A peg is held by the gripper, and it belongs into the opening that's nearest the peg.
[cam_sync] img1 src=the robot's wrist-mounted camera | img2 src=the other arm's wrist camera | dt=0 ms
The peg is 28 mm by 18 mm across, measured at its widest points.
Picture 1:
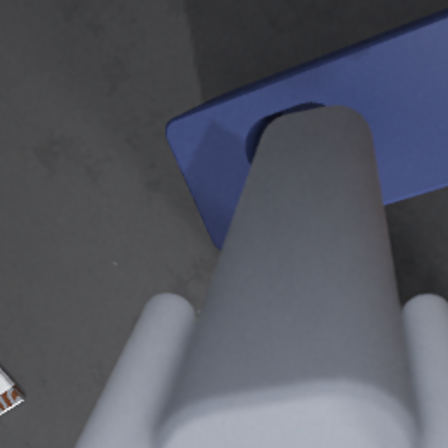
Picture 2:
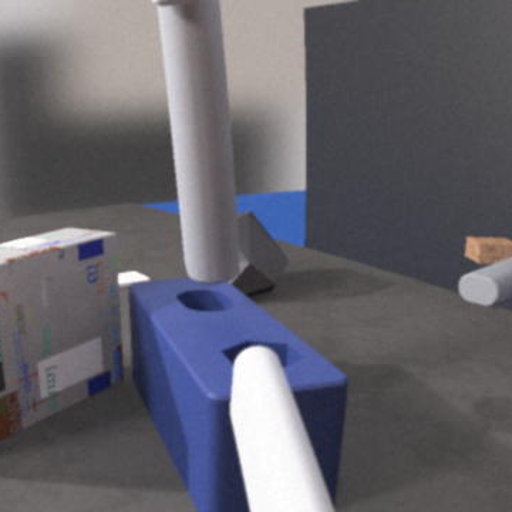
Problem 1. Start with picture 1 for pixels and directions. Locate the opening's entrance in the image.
(295, 144)

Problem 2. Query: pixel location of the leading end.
(316, 145)

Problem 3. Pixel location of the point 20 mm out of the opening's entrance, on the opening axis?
(276, 162)

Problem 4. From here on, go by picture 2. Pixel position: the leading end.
(212, 268)

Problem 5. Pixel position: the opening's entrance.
(205, 300)

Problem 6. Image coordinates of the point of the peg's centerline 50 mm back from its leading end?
(200, 128)

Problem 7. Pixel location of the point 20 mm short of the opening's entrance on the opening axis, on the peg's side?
(204, 247)

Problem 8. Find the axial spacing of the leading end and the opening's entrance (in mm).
14.4 mm

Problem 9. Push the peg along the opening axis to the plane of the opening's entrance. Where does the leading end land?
(212, 307)

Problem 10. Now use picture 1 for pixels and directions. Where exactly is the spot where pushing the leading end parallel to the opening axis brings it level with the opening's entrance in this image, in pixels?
(327, 133)

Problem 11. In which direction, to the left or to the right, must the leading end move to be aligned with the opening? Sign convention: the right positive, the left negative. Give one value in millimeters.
-8.8

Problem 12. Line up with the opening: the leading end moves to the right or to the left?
left

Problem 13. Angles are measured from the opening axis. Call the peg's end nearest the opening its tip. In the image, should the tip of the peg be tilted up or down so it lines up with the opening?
down

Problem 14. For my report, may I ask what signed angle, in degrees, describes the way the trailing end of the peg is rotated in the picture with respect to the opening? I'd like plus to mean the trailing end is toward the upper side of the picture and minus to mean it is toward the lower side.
-3°

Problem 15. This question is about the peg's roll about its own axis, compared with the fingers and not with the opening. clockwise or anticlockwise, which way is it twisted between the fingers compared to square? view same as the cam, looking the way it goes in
anticlockwise

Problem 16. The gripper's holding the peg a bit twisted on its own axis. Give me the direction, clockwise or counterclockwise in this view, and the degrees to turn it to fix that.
Clockwise, 11°

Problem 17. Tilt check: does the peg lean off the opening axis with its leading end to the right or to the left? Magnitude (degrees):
left, 10°

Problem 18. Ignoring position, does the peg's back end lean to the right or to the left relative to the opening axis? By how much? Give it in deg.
right, 10°

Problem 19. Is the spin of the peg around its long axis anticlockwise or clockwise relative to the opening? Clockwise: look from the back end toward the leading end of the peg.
clockwise

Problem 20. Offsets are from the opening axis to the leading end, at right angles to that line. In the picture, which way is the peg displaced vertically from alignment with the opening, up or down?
Up

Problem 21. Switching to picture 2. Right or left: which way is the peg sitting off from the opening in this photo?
right

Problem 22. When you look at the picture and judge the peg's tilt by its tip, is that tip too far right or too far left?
The tip is too far right.

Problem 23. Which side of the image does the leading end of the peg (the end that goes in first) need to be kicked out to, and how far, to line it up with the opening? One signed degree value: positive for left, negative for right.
3°
